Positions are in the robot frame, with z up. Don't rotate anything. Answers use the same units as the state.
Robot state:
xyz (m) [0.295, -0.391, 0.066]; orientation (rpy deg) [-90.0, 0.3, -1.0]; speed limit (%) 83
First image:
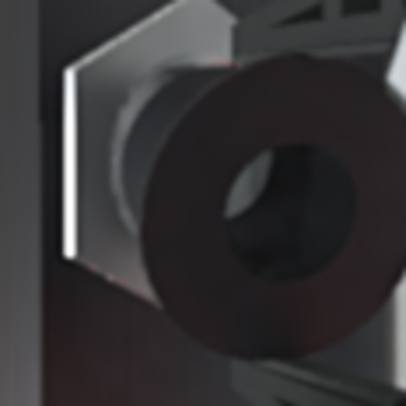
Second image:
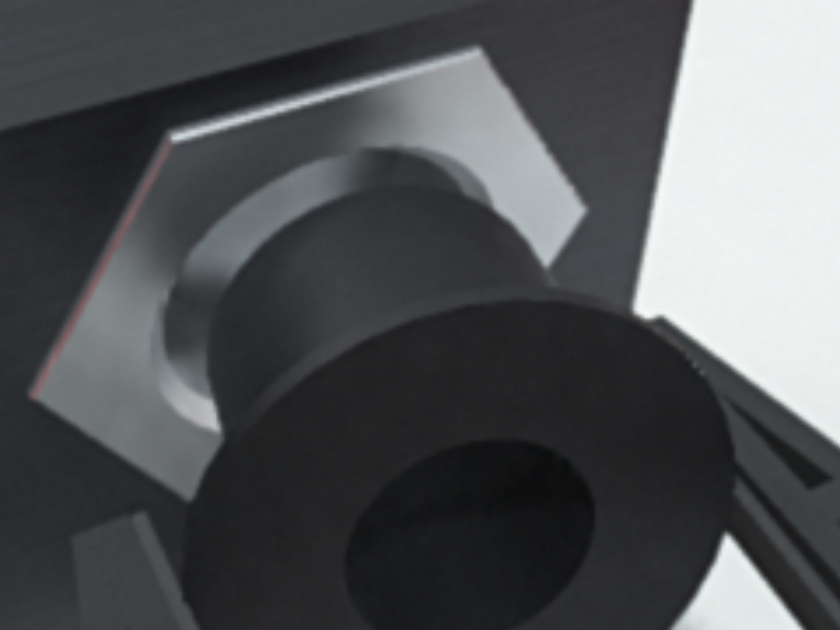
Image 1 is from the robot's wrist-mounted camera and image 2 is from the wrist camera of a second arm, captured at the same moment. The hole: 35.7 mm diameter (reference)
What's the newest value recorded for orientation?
[-90.0, 0.3, -1.0]
